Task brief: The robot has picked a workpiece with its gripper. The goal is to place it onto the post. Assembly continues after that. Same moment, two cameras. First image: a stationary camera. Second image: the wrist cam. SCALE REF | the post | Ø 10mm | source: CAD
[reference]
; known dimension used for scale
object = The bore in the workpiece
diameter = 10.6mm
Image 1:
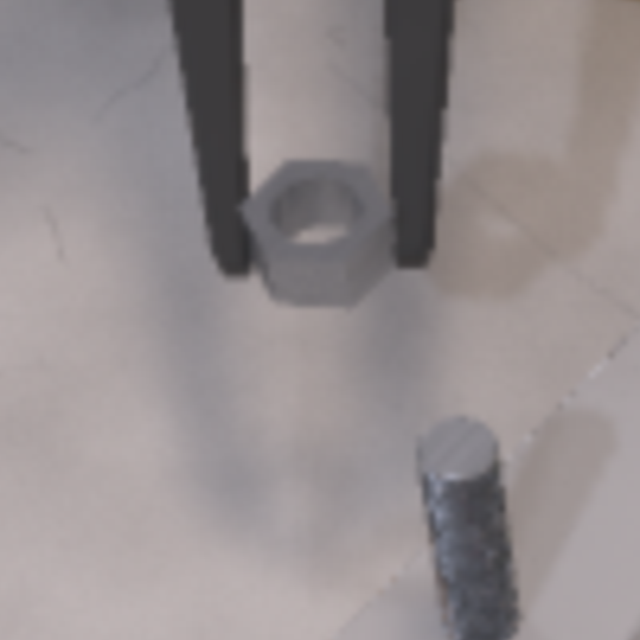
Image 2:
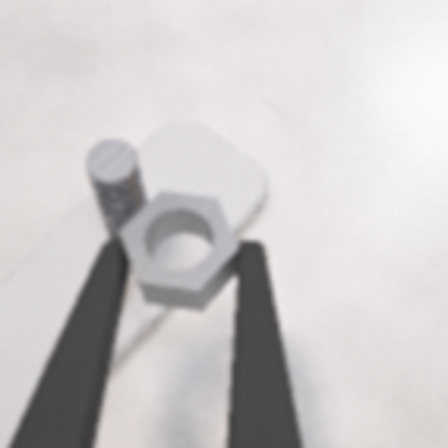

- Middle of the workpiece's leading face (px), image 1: [324, 258]
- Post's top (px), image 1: [457, 446]
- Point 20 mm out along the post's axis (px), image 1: [441, 334]
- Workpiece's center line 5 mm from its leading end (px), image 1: [319, 230]
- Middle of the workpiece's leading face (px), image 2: [183, 263]
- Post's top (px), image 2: [110, 159]
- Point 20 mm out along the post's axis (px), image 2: [92, 94]
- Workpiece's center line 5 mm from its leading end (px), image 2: [180, 249]
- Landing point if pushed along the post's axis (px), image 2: [187, 282]
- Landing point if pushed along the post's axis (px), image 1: [331, 299]

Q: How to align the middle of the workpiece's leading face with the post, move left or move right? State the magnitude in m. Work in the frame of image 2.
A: Left, 0.0077 m

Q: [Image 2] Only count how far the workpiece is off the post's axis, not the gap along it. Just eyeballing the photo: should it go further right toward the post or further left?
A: It should go further left.

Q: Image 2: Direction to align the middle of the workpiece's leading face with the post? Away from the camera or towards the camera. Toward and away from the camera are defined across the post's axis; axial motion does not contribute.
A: Away

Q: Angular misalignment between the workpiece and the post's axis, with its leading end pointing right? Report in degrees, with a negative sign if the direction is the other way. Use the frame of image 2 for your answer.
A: 0
